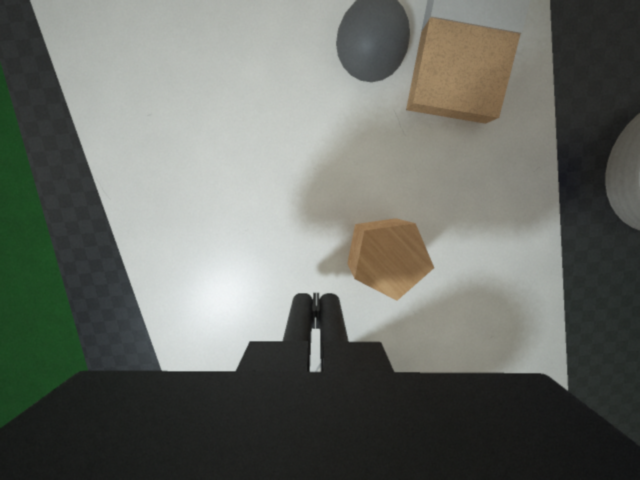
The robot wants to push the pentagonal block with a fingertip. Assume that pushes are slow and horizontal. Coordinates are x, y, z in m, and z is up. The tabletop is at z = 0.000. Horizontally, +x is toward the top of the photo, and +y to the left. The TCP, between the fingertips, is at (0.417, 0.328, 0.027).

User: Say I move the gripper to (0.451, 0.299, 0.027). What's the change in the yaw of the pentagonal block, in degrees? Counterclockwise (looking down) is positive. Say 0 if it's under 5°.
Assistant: -36

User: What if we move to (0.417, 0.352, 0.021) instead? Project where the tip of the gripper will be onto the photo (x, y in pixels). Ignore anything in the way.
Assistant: (278, 297)

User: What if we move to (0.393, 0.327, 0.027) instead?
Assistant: (317, 337)

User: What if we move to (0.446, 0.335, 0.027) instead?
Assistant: (303, 253)
